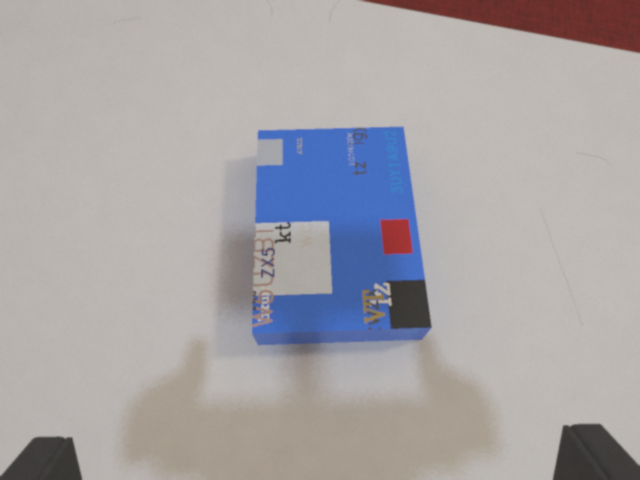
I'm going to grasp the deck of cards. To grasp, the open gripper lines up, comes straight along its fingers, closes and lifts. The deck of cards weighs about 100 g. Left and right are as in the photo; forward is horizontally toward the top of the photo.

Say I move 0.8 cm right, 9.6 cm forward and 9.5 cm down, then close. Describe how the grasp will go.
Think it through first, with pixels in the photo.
Open fingertips: (247, 223) and (429, 220)
Their height above the table: 1.1 cm
Way in: clear.
The fingers overlap it by 1.8 cm from their tips.
Width at the pads: 6.7 cm
Once gripped, the pads press on it head-on.
Weight: about 100 g
Center of mass: (335, 229)
The pads can hold that.
Answer: It's held firmly, and lifts cleanly.

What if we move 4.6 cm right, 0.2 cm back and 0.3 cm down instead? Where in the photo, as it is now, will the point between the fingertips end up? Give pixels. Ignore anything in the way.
(581, 470)

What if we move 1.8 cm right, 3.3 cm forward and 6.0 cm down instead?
(375, 345)

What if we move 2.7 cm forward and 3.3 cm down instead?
(320, 344)

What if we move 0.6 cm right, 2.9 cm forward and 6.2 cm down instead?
(339, 360)

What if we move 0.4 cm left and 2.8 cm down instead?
(302, 461)
